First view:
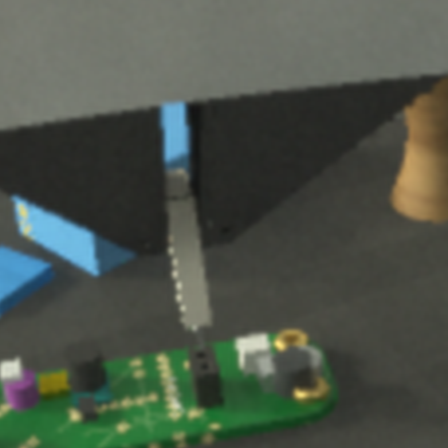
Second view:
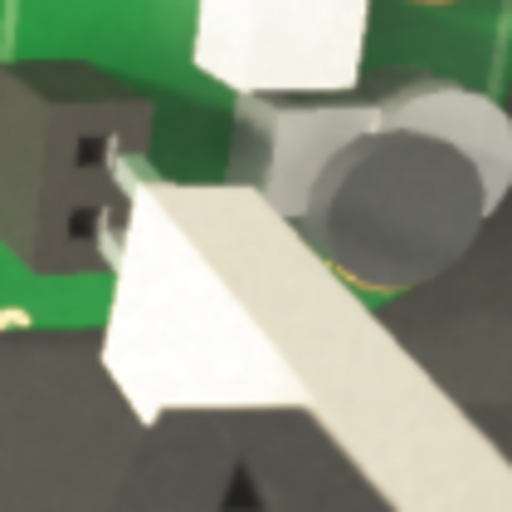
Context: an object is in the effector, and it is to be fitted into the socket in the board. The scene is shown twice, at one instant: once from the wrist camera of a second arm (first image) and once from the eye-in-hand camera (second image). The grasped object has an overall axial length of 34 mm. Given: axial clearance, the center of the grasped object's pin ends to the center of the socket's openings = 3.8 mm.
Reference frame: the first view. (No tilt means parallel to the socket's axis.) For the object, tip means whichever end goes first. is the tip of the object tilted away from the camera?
yes
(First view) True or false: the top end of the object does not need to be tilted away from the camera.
False
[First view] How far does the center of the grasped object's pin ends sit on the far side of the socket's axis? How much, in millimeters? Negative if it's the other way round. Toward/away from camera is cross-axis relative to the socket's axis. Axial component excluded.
0.6
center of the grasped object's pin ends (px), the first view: (199, 340)
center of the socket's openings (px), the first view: (203, 359)
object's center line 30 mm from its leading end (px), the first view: (178, 203)
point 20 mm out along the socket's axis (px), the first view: (193, 265)
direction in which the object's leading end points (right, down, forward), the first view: [0.05, 0.69, 0.72]
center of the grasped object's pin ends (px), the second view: (121, 203)
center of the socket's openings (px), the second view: (91, 189)
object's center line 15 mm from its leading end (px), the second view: (248, 366)
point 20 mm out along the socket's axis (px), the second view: (292, 351)
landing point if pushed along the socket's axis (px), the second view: (88, 177)
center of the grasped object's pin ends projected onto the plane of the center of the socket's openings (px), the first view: (201, 358)
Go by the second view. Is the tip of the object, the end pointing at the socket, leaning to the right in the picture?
Yes
